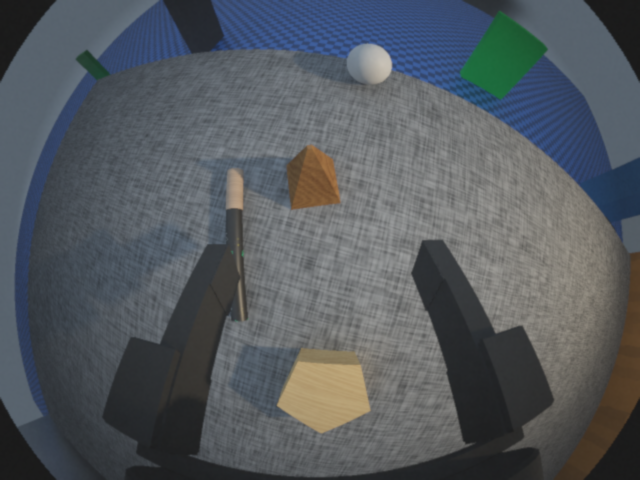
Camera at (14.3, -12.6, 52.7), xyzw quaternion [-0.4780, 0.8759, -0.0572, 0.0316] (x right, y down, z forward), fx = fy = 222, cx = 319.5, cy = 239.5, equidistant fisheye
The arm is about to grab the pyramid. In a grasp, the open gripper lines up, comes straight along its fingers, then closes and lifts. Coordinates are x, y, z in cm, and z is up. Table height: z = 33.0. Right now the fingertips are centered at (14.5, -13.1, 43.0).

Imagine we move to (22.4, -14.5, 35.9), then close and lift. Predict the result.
It's held firmly, and lifts cleanly.

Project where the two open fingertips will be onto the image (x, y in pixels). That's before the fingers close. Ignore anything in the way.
(238, 176) and (336, 171)

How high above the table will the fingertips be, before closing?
2.9 cm

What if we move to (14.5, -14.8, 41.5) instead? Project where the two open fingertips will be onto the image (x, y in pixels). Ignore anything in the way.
(272, 245) and (427, 241)
